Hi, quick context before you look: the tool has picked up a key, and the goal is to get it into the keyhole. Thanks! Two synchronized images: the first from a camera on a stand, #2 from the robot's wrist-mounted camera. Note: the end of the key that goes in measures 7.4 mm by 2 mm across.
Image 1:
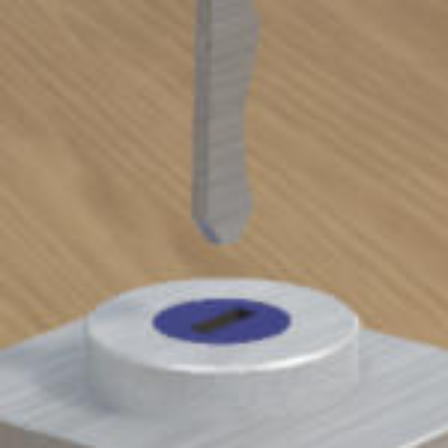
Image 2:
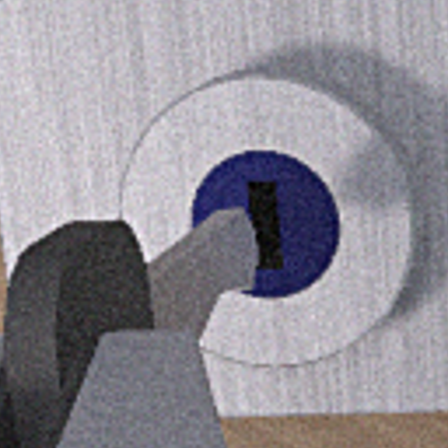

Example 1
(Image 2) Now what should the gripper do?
It's lined up and straight, so slide it straight in.
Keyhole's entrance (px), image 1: [222, 321]
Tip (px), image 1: [223, 240]
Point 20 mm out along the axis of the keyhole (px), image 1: [225, 125]
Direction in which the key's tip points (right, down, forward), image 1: [-0.07, 0.97, 0.22]
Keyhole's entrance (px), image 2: [265, 225]
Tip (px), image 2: [244, 245]
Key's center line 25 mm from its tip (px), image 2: [160, 318]
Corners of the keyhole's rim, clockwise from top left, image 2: [246, 180], [275, 179], [284, 268], [255, 269]
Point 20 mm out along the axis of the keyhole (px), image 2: [207, 275]
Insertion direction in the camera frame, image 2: [0.04, -0.28, 0.96]
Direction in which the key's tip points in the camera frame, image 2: [0.04, -0.28, 0.96]
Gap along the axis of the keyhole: 8 mm
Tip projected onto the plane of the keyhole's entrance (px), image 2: [266, 226]
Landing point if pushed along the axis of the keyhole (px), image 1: [222, 320]
